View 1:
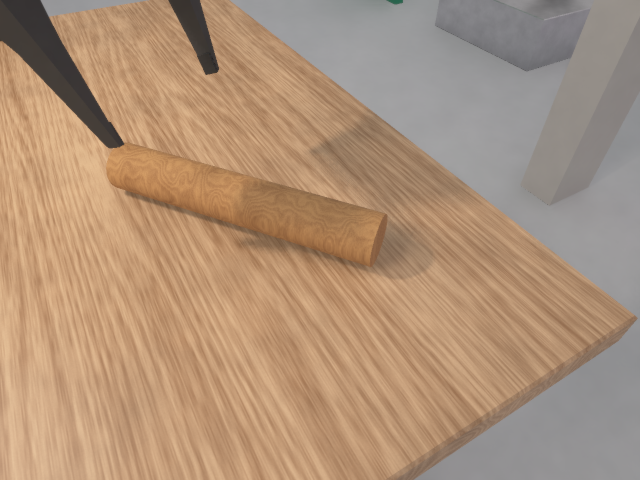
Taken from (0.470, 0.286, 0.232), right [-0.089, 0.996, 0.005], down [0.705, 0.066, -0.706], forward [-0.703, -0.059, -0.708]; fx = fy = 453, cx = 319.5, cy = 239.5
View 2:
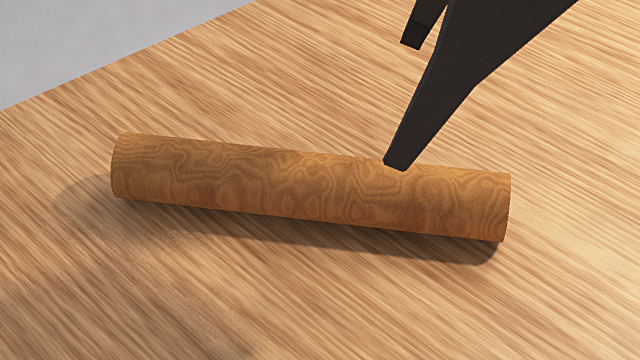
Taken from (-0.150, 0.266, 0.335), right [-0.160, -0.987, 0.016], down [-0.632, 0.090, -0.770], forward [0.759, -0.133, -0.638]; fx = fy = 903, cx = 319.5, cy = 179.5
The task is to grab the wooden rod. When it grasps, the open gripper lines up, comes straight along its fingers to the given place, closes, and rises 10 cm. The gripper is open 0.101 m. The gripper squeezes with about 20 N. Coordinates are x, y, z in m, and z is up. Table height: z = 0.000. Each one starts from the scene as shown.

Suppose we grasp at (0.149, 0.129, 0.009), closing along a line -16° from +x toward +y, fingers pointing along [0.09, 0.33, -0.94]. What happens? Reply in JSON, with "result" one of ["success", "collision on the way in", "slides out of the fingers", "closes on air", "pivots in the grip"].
{"result": "collision on the way in"}

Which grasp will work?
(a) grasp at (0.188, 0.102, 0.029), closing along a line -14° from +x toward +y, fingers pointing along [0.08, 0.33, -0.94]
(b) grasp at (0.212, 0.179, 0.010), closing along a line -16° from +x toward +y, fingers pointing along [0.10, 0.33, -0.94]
(b)

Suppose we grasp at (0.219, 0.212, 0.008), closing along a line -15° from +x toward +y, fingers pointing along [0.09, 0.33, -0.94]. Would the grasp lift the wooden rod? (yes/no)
yes

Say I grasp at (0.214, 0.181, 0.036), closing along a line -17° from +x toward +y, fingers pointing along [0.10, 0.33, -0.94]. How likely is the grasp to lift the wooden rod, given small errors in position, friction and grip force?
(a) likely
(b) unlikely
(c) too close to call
b

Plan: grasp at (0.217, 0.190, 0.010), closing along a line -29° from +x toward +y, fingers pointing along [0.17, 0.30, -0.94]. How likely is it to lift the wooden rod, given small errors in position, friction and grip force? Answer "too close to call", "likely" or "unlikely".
likely

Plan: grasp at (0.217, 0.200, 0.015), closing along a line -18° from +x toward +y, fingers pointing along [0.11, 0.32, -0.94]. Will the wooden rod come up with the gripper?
Yes.

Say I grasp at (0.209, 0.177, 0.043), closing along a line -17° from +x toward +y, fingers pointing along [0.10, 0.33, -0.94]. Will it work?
No

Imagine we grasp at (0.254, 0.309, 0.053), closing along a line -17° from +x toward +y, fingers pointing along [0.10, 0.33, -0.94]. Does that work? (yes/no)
no
